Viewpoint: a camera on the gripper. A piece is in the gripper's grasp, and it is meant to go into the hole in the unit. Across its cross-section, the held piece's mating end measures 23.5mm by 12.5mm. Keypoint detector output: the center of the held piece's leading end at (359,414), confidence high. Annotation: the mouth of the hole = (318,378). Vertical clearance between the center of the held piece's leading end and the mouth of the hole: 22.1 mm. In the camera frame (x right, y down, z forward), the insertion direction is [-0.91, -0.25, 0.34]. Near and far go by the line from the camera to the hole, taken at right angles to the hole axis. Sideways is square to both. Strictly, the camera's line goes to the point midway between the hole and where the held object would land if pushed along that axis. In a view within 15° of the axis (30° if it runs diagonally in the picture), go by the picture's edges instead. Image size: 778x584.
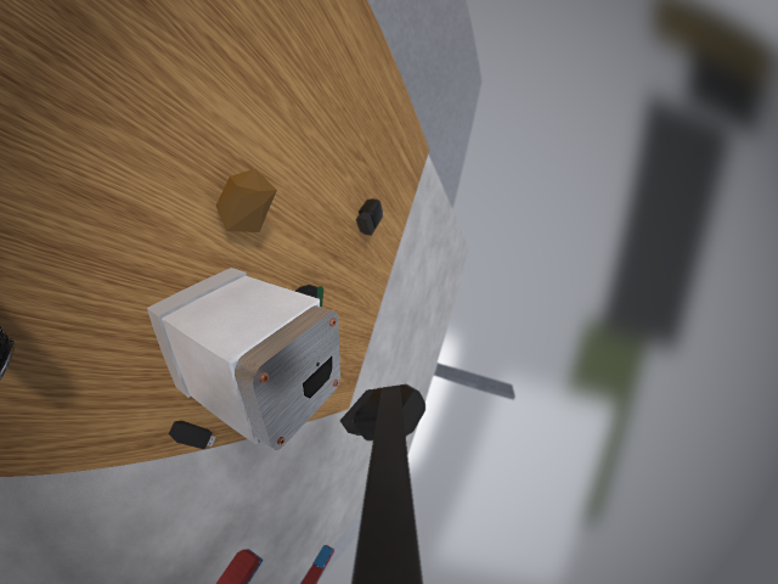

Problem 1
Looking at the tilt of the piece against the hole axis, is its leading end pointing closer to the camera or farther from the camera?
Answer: farther

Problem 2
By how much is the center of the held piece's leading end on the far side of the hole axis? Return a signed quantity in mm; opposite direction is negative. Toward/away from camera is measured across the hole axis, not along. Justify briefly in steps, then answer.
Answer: Leading end at (359,414), hole at (318,378)
Gap along the axis ≈ 22.1 mm
Pushed straight in, it lands at (321,397)
Its miss has a component of 10.0 px farther from the camera
Scale that way ≈ 0.93 px/mm
Offset = 10.0 / 0.93 = 10.8 mm
Answer: 10.8

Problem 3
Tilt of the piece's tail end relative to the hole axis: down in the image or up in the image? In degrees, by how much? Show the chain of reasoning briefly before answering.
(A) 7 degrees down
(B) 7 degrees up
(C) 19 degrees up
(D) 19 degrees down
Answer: Leading end at (359,414)
30 mm back along its center line: (410,411)
If it were straight, that would be at (418,437)
The difference has a component of 21.7 px up in the image
At about 2.26 px/mm, that's 21.7 / 2.26 = 9.6 mm
Its tail end leans asin(9.6 / 30) = 19° that way, so its leading end points down in the image
Answer: C

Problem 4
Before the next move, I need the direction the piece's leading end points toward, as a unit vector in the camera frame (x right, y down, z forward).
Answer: [-0.76, 0.28, 0.58]

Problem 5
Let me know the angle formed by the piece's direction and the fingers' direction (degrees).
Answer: 64 degrees

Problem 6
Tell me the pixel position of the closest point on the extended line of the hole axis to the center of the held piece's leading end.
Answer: (359,396)
